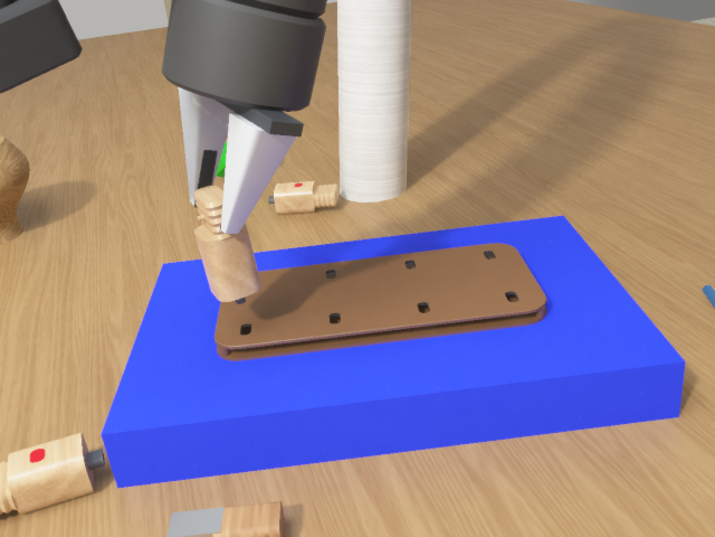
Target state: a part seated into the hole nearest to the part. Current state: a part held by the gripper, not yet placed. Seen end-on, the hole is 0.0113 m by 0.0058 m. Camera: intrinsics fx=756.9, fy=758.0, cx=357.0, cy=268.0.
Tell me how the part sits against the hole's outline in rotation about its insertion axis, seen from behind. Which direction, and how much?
Counterclockwise, 23 degrees

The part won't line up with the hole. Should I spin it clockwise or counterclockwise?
Spin it 23° clockwise.

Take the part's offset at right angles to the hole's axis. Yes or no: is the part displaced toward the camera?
Yes

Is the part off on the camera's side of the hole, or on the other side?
the camera's side

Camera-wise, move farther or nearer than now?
Farther

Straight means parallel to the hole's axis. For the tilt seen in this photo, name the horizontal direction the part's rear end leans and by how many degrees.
Left, 4°

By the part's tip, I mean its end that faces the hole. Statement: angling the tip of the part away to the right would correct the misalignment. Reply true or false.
false
